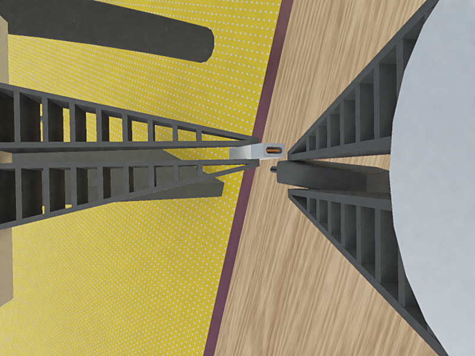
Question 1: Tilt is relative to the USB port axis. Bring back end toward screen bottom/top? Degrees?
Toward screen top, 8°

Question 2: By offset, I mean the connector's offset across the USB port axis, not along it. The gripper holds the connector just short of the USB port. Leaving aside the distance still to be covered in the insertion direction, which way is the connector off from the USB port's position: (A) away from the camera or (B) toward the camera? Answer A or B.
B

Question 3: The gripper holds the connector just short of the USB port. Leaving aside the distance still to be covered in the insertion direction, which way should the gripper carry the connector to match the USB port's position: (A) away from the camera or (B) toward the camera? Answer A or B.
A

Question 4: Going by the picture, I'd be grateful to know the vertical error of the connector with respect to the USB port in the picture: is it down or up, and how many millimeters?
Down, 7.4 mm

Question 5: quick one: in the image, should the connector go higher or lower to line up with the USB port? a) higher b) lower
a

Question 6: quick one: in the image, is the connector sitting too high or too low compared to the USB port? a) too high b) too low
b
